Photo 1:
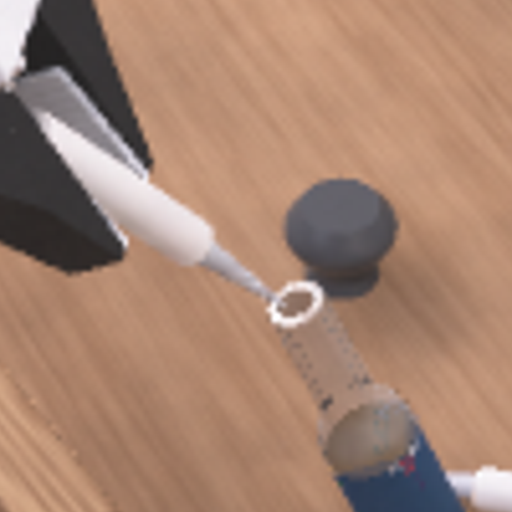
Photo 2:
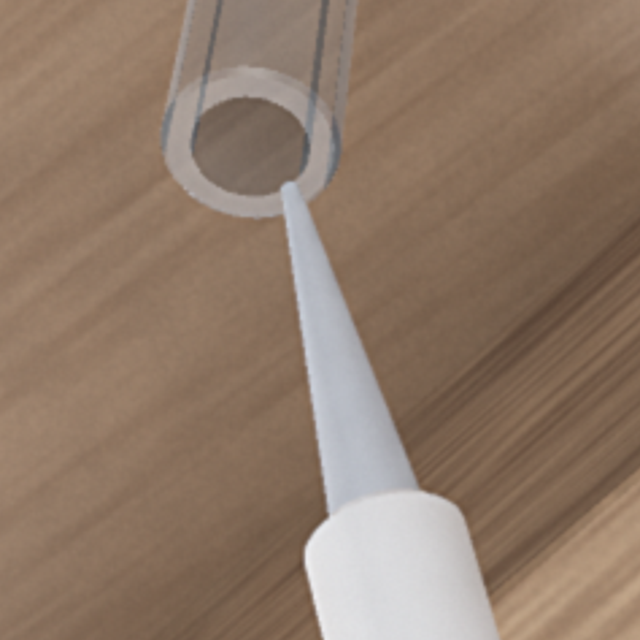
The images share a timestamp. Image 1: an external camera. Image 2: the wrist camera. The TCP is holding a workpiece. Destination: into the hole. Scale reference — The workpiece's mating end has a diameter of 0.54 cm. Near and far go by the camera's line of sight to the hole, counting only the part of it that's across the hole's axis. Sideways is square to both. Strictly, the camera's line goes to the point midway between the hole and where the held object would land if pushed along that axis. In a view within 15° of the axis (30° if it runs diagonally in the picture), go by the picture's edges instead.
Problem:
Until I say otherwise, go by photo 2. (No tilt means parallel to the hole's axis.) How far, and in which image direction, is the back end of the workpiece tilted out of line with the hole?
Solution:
17° to the right
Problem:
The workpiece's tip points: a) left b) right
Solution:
a
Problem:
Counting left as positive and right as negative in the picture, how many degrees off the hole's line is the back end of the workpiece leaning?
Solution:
-17°
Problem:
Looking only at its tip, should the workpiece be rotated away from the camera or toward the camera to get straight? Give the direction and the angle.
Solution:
Away from the camera, 11°
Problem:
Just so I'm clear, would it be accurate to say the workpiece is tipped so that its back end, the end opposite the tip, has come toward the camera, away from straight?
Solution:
No
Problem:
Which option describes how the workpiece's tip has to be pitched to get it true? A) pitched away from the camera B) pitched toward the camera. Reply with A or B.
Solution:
A
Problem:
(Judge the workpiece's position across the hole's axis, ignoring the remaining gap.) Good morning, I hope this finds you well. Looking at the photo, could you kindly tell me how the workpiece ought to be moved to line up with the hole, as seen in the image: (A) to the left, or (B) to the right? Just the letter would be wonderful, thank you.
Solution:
A
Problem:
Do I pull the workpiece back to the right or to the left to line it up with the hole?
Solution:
left
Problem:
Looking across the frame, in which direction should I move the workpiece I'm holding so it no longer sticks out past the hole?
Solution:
To the left.
